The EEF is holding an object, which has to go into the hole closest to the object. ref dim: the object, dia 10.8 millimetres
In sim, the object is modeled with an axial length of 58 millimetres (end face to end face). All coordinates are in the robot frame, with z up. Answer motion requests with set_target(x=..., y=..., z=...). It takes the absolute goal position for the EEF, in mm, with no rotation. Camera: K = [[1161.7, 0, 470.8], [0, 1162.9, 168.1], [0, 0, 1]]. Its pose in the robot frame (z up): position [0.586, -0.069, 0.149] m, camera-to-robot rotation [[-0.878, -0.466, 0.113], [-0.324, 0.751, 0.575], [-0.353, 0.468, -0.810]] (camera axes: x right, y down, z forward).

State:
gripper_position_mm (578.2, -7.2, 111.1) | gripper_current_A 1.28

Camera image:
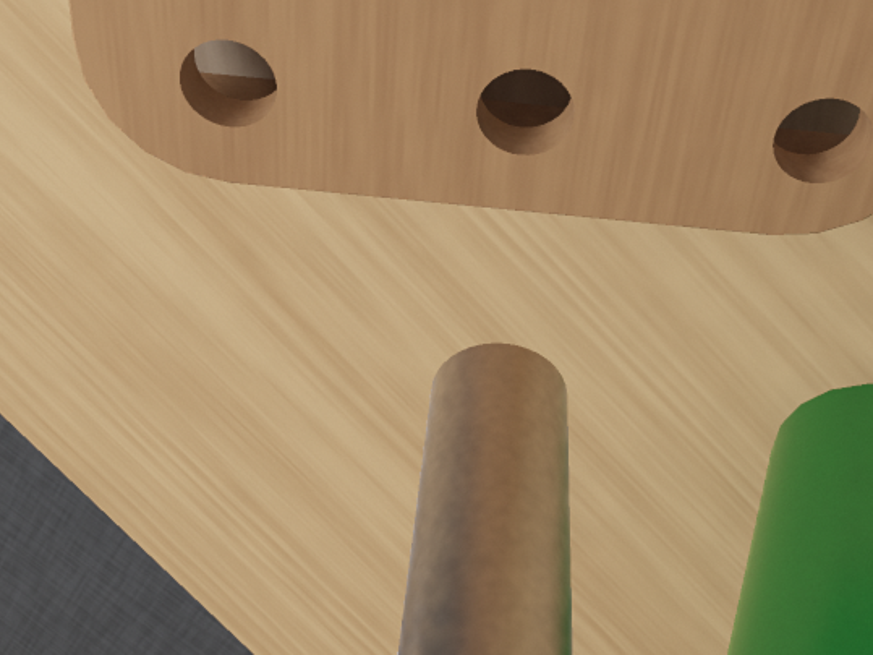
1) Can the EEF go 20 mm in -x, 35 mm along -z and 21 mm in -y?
set_target(x=558.2, y=-28.2, z=76.1)
